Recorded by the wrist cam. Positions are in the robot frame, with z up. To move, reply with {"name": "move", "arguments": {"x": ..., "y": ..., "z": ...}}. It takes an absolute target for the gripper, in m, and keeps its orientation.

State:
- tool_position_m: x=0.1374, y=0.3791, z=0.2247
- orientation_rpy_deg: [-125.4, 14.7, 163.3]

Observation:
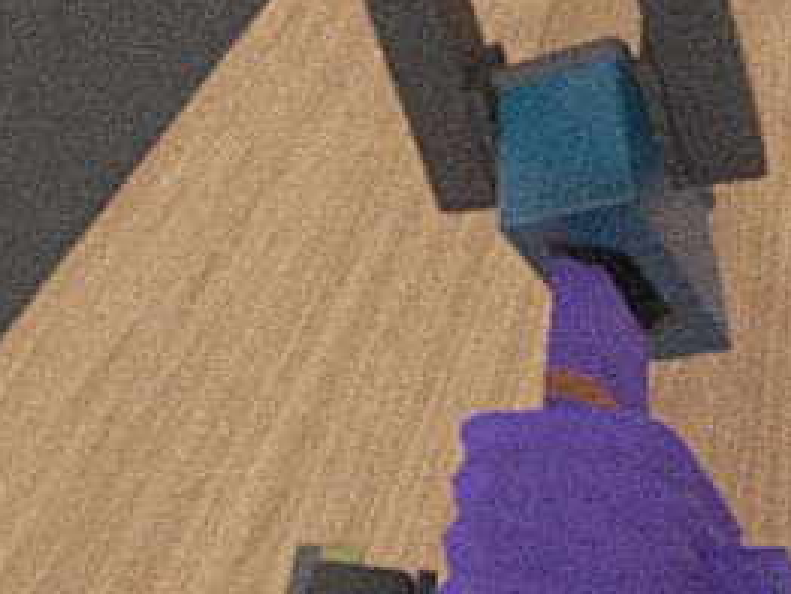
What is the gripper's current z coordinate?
0.2247
